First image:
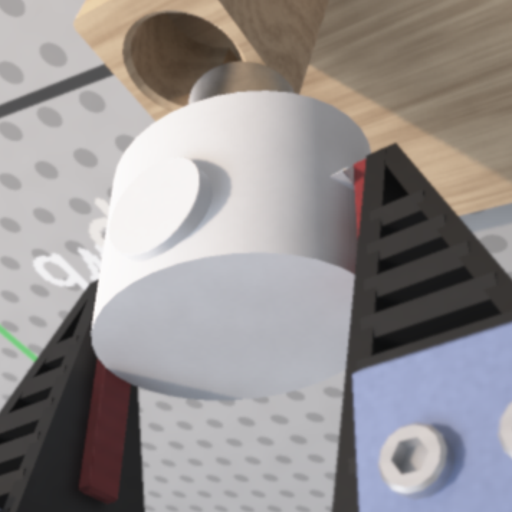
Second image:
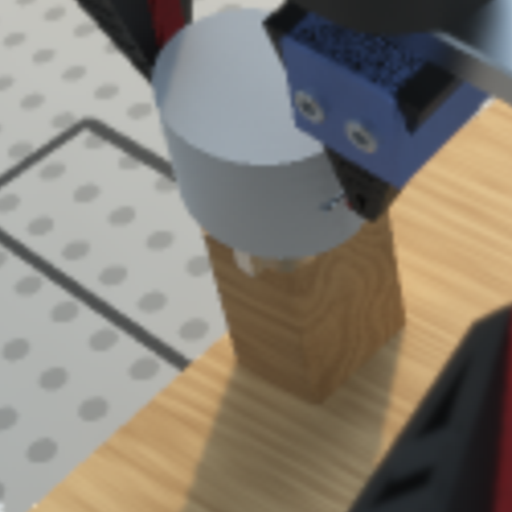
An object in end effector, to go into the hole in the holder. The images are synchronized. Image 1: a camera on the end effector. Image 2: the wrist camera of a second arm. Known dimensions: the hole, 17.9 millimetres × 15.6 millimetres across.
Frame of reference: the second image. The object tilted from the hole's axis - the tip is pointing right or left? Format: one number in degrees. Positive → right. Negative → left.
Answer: -1
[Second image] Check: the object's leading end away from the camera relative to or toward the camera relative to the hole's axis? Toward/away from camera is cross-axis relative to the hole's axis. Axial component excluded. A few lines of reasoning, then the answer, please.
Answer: The second image: tip at (285, 235), hole at (293, 208)
The first image: tip at (242, 102), hole at (185, 67)
Let g be the gap along the axis, d the offset away from the second image's camera, and s the offset to the right in the second image
s ≈ -2.1 mm
In the second image it looks -4.0 mm out along the axis: 0.77 g + 0.64 d = -4.0
In the first image it looks 8.7 mm across the axis (right is positive): -0.95 d - 0.3 s = 8.7
Solving: g = 1.9 mm, d = -8.5 mm
Answer: Toward
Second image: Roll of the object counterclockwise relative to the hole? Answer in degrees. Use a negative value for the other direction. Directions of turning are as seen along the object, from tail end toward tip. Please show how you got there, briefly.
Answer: Across its tip, its midline runs from (253, 267) to (317, 204)
Matched to the hole, that would run from (253, 268) to (317, 203)
So it's rolled about 1° clockwise
Answer: -1
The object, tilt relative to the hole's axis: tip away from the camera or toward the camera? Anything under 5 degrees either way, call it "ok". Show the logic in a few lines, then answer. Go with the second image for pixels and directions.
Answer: If it were straight, the object would be seen about 50° from end-on
It's seen about 37° from end-on
Its tail end leans 50 - 37 = 13° toward the camera, so its tip points away from the camera
Answer: Away
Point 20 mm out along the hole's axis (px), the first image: (137, 175)
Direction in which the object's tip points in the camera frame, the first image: [0.04, -0.82, 0.56]
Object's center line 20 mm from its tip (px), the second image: (270, 156)
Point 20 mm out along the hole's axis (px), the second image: (273, 111)
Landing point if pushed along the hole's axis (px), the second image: (287, 244)
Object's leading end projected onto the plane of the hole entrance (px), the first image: (246, 93)
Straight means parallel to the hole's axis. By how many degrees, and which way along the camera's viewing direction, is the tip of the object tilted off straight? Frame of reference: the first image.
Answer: 4° away from the camera
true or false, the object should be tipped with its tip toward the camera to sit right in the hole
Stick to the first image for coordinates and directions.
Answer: true
